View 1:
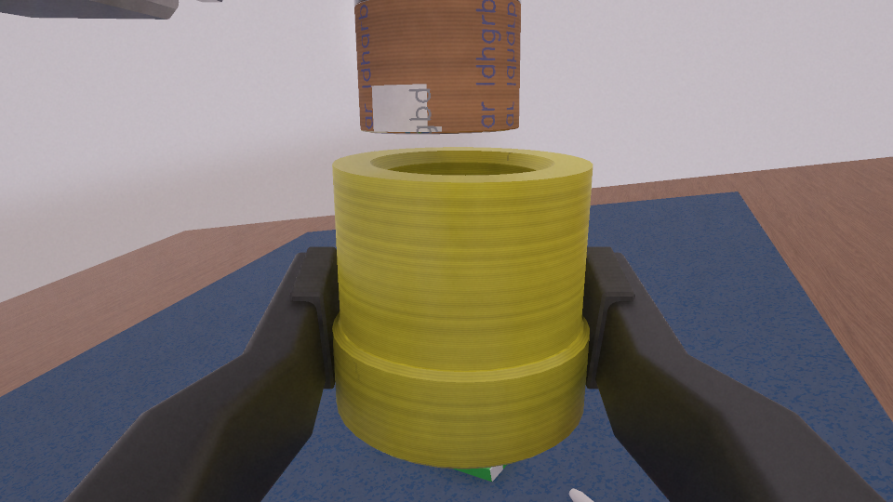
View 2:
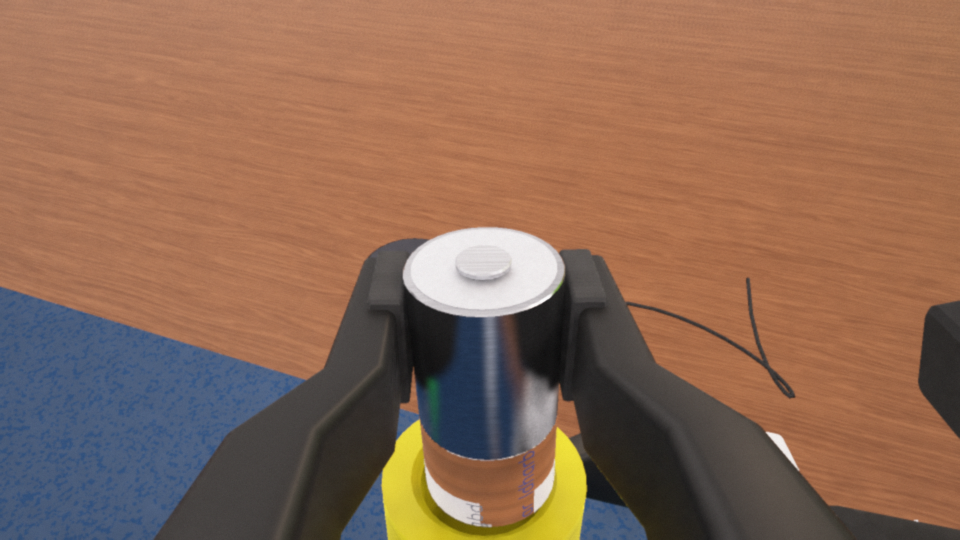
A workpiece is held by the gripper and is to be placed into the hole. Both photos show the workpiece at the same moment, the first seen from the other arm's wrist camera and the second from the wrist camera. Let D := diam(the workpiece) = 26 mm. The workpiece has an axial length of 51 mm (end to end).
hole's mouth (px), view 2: (483, 473)

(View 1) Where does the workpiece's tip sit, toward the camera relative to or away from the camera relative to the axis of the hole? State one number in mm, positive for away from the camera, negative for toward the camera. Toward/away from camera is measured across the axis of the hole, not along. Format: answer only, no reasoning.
-1.3

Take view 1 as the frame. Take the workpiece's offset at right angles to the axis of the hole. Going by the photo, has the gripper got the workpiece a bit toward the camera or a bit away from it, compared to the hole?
A bit toward the camera, 1.3 mm.
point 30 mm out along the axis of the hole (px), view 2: (485, 366)
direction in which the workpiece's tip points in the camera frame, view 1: [0.02, 0.97, 0.25]

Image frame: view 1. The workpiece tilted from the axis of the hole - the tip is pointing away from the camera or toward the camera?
toward
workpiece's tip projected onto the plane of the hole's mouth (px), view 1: (439, 162)
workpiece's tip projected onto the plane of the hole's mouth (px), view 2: (489, 488)
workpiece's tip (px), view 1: (439, 130)
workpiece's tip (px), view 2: (490, 471)
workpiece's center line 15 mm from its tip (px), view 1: (438, 34)
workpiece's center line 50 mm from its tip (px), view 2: (483, 265)

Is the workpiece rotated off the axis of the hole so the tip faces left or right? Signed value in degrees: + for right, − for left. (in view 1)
1

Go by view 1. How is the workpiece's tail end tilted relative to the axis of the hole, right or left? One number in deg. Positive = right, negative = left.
-1
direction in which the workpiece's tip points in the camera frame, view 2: [0.04, 0.84, 0.55]
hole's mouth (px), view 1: (461, 161)

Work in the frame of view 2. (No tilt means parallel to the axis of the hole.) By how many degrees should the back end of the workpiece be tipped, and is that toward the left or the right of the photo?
2°, toward the right.

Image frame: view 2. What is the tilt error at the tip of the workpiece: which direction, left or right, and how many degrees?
Right, 2°
